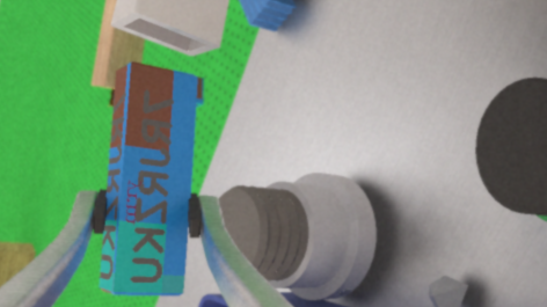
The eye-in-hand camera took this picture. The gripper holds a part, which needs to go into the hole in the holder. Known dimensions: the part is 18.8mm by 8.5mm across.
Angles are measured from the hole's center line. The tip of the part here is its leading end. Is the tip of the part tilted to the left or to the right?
The tip is tilted to the left.
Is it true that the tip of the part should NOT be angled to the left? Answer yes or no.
yes
